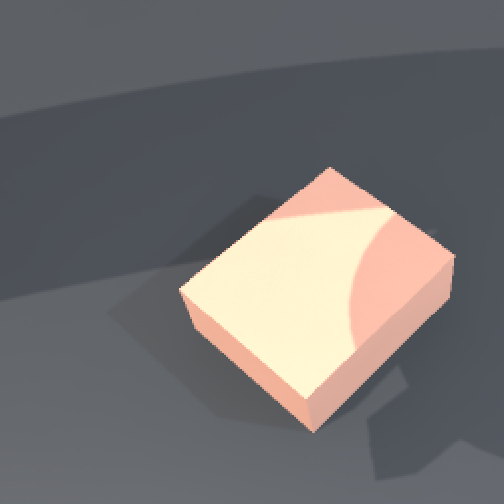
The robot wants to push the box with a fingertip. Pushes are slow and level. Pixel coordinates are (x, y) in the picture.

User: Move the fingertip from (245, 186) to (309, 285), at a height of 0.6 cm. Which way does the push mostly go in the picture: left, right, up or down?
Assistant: down

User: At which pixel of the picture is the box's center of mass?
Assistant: (322, 293)

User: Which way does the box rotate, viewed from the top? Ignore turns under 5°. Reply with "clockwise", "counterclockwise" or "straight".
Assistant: straight
